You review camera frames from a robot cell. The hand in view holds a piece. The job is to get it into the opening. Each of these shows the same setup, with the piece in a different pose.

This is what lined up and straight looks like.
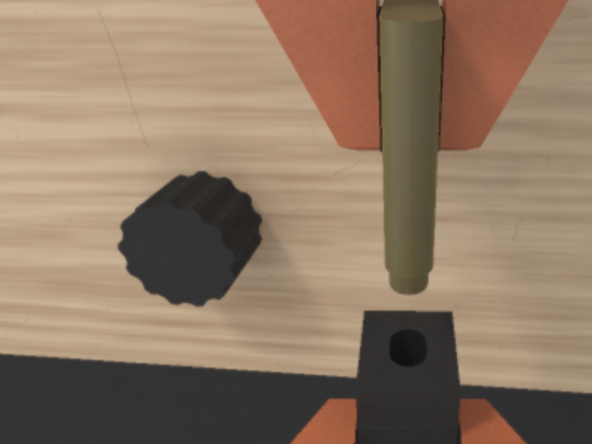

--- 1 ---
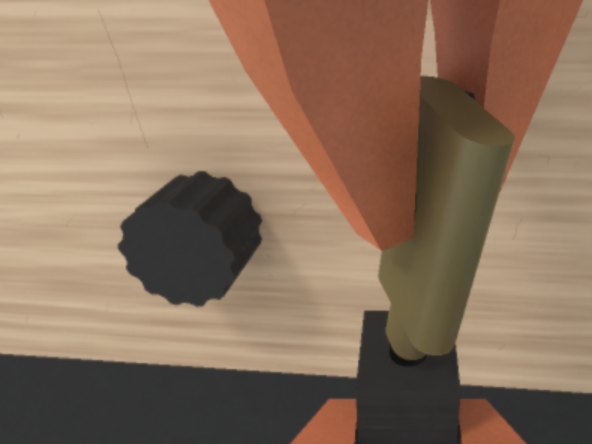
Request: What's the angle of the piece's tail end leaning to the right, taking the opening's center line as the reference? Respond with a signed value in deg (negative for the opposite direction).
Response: 8
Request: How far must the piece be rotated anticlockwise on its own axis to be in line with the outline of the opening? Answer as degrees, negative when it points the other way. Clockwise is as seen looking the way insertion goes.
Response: -22
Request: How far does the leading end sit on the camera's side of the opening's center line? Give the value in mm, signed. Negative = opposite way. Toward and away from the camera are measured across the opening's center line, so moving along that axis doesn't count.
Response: 3.7
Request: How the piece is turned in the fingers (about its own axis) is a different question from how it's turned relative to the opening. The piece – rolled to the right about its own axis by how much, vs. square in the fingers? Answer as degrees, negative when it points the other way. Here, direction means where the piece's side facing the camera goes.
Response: -17
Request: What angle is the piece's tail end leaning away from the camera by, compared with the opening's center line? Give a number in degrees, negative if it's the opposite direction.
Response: -3
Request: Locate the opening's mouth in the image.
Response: (408, 347)
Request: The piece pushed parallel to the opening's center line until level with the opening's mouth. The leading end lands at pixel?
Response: (406, 360)
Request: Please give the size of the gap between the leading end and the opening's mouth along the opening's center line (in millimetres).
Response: 5.5

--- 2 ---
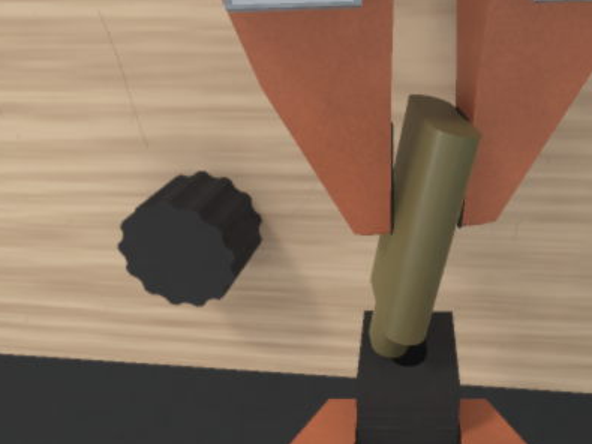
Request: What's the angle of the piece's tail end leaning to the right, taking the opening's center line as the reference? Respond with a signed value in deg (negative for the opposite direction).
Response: 12
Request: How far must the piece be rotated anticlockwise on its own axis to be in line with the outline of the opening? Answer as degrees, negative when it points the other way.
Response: -11
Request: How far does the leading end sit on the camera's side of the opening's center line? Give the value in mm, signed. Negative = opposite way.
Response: -0.8
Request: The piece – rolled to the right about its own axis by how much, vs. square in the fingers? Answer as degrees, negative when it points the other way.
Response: 0
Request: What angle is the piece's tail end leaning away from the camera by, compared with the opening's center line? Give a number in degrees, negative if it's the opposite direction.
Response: 5
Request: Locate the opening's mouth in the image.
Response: (408, 347)
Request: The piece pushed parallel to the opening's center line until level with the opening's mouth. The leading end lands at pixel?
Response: (387, 344)
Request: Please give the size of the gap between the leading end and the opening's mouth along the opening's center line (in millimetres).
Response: 1.0

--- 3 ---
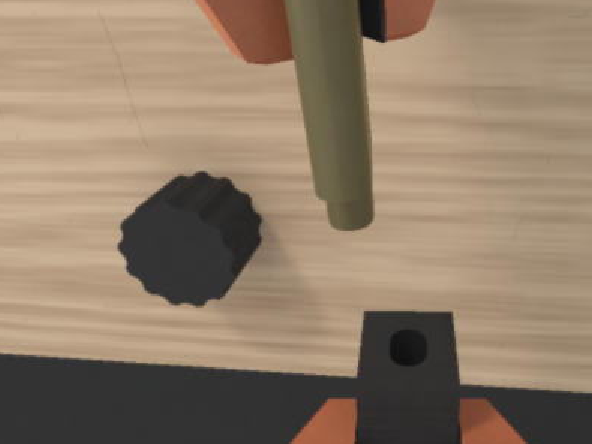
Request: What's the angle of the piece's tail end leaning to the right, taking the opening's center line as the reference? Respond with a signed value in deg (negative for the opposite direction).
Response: -3
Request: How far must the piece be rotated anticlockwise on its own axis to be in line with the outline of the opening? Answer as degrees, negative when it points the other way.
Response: -4
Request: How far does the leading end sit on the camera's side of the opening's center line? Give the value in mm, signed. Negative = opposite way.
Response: 5.2
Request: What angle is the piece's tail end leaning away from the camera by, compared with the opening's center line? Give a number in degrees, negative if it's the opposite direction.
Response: 0
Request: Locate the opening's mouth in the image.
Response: (408, 347)
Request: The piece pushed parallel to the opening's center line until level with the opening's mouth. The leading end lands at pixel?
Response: (360, 367)
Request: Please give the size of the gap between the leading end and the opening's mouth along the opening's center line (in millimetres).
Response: 35.0

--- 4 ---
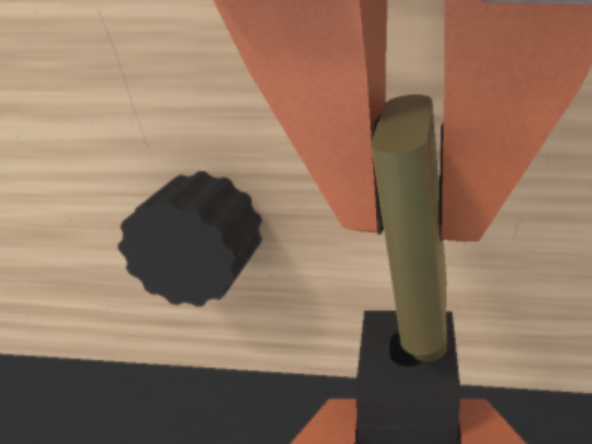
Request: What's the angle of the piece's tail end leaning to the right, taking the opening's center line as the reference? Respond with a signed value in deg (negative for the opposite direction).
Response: -6
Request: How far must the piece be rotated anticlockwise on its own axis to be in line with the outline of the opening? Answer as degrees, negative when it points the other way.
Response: 5
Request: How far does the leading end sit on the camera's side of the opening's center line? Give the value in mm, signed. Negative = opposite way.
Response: -0.3
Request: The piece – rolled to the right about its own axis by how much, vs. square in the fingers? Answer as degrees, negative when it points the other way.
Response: 7
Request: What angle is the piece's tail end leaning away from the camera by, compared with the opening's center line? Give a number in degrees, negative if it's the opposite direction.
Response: -1
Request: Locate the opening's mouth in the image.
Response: (408, 347)
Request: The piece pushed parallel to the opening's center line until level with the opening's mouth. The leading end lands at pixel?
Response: (429, 347)
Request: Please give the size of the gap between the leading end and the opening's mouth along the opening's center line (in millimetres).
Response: 1.0

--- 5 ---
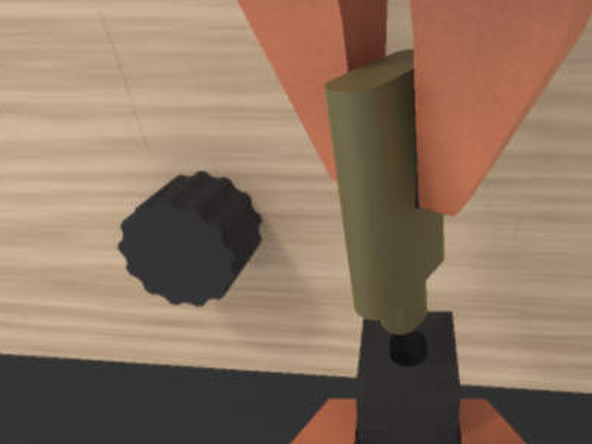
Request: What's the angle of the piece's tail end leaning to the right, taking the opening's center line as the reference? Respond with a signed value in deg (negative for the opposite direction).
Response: -3
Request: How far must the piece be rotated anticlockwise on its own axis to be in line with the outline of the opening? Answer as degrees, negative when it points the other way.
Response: 31
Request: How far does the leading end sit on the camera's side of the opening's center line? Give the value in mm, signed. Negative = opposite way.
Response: 1.4
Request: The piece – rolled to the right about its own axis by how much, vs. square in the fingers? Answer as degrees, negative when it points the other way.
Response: -2
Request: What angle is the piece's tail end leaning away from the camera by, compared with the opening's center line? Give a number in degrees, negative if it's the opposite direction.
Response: 0
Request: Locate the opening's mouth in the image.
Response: (408, 347)
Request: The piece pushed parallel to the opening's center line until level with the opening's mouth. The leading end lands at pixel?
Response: (404, 351)
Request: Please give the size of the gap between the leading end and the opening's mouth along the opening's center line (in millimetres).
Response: 9.2

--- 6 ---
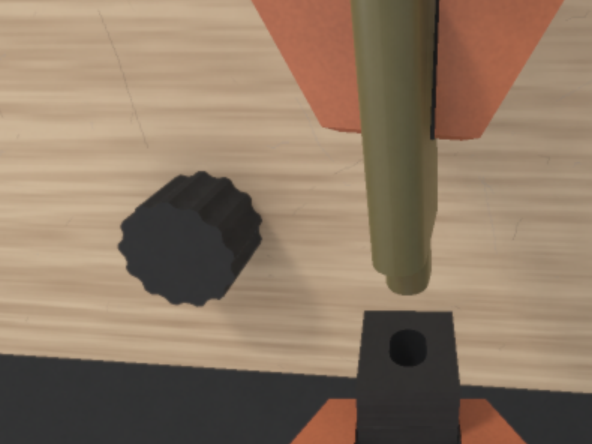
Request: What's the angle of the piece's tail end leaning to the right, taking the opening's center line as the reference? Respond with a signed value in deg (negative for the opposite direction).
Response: -2
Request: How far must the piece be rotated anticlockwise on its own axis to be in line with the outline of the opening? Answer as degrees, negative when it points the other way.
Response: 9
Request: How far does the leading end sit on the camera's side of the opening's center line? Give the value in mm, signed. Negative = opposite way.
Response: 6.5
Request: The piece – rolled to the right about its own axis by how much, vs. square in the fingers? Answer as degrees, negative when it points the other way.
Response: 0
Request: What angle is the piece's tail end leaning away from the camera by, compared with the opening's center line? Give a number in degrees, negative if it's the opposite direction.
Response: 0
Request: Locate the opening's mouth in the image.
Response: (408, 347)
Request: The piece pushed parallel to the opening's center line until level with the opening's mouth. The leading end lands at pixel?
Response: (408, 370)
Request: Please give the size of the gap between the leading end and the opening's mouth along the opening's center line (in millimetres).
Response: 22.7

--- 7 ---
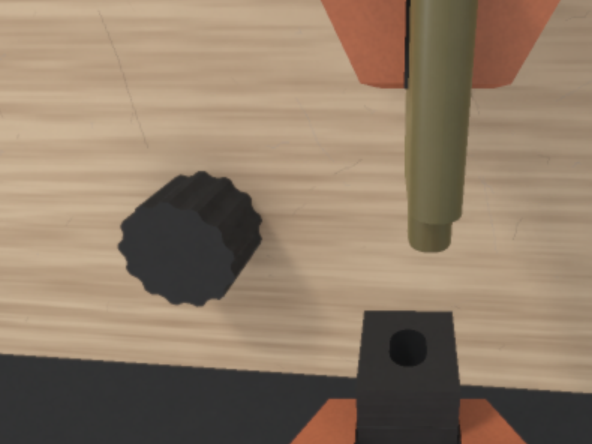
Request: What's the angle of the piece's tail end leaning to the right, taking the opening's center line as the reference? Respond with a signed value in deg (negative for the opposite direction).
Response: 1
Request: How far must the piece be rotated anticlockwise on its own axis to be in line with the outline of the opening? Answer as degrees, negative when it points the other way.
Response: -3
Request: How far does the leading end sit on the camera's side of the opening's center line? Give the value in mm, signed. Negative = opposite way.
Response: 2.6
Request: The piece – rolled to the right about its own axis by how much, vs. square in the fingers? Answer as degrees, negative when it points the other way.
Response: 0
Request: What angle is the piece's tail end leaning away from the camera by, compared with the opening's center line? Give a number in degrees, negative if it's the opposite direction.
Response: 3
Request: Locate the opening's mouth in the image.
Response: (408, 347)
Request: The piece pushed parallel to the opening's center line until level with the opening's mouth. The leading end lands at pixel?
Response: (425, 356)
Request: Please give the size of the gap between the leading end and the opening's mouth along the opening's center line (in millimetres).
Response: 28.5
